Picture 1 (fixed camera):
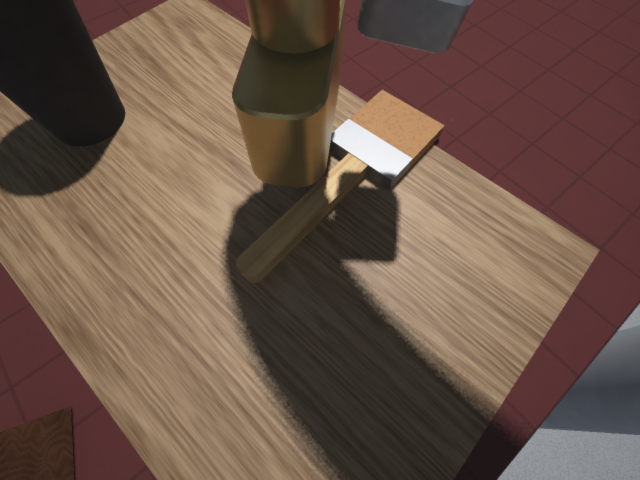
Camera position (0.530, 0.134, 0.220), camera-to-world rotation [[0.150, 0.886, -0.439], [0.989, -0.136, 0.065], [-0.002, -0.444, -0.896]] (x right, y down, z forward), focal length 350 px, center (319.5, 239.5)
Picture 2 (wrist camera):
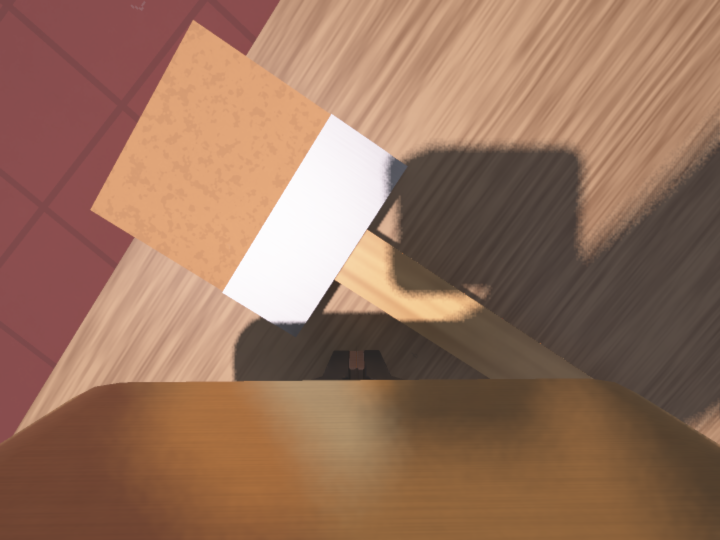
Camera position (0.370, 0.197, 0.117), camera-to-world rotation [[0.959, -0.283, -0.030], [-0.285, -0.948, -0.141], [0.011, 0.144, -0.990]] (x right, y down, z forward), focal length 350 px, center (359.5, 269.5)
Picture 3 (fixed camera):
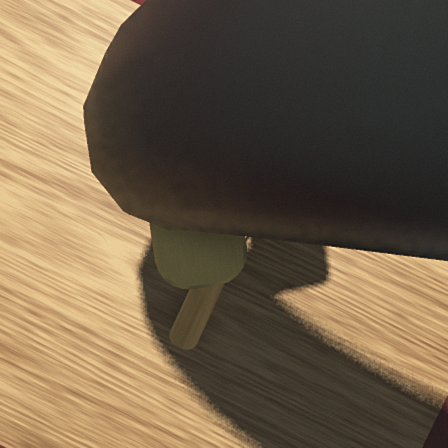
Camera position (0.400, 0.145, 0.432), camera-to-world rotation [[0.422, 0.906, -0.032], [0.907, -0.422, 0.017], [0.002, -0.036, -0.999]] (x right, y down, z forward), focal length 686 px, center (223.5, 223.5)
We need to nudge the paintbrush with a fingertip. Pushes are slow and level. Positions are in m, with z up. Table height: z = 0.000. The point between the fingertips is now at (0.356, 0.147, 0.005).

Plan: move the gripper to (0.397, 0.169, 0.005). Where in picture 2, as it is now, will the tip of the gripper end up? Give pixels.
(459, 277)

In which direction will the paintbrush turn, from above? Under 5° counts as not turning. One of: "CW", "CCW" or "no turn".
CCW
